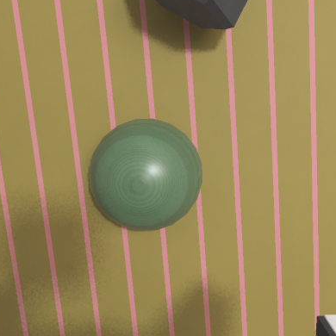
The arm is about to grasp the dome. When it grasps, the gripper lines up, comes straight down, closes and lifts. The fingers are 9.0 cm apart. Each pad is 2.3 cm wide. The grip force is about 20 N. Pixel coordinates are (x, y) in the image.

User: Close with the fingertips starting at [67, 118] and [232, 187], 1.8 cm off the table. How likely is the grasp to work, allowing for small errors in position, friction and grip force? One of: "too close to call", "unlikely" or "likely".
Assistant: too close to call
